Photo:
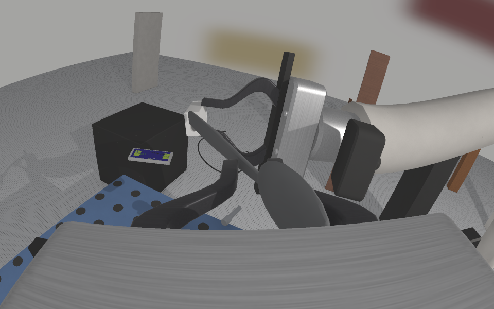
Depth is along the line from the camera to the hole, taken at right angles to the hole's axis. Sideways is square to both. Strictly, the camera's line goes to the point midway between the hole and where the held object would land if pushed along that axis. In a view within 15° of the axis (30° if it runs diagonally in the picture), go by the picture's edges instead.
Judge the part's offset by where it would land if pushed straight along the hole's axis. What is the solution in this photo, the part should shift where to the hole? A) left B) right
B
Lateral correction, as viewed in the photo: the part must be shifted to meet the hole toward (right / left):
Right
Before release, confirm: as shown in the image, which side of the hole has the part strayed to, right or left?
Left
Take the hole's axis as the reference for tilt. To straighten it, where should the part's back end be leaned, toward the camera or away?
It should be leaned away from the camera.
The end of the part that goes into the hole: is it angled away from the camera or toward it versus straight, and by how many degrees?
Away from the camera, 15°
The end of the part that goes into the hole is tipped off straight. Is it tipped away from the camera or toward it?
away
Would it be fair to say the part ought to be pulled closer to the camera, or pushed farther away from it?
pushed
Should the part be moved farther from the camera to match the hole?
Yes
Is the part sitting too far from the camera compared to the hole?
No
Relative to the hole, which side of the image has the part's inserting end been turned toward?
Left
